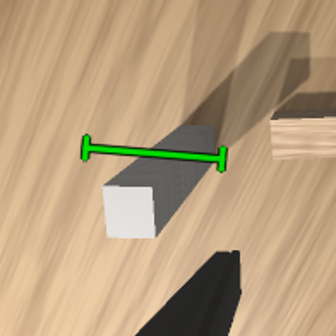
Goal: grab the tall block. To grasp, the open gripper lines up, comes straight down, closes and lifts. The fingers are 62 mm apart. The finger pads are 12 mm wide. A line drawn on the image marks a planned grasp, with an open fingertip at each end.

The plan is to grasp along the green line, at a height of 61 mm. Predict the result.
It's held firmly, and lifts cleanly.
